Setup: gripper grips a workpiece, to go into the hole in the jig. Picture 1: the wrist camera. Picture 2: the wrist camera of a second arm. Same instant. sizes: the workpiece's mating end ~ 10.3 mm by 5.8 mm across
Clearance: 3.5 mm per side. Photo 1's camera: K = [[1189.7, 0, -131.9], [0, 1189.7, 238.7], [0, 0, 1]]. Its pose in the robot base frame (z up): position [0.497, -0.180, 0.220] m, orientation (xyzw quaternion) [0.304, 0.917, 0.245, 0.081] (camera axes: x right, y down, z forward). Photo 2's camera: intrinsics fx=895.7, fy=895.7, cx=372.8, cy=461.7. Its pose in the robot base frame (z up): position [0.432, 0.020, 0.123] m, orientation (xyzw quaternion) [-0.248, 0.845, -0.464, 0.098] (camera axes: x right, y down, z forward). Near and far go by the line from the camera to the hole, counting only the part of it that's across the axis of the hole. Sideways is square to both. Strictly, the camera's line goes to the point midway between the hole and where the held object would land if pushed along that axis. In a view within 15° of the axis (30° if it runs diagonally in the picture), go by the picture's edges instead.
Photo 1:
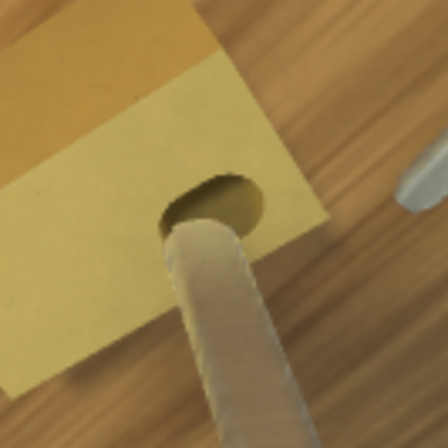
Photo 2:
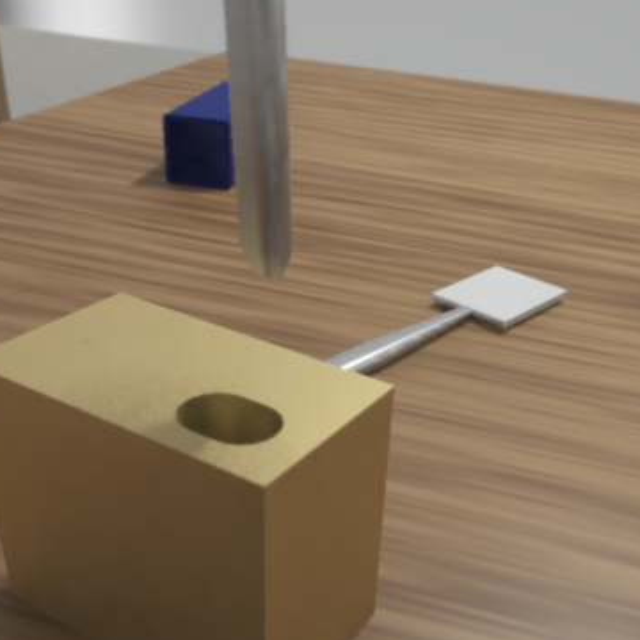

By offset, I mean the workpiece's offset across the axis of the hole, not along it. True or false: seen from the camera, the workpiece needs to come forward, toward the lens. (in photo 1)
False

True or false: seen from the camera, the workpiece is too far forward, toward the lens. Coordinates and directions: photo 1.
True

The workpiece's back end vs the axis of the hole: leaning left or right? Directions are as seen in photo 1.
left

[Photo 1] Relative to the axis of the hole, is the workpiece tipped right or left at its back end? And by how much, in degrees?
4° left

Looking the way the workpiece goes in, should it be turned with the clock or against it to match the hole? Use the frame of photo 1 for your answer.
Against it

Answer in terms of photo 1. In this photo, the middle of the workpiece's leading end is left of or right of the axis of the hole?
left
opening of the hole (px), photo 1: (211, 217)
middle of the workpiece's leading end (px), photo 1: (194, 230)
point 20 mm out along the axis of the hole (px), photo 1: (245, 282)
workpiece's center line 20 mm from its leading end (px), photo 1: (223, 310)
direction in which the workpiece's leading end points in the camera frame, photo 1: [0.05, -0.53, 0.85]
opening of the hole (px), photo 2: (229, 417)
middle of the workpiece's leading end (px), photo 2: (267, 271)
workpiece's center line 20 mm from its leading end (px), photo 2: (260, 135)
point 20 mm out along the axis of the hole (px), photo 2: (226, 296)
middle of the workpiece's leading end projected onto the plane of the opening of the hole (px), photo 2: (267, 384)
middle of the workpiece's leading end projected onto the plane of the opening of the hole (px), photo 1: (165, 169)

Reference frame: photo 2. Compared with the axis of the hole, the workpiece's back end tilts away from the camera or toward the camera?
away

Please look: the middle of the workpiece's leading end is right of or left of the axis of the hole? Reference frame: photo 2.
right

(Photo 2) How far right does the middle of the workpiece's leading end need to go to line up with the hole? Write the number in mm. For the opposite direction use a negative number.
-6.0

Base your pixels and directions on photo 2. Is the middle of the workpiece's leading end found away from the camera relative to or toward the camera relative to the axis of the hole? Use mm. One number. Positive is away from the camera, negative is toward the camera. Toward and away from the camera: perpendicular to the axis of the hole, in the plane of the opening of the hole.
10.5
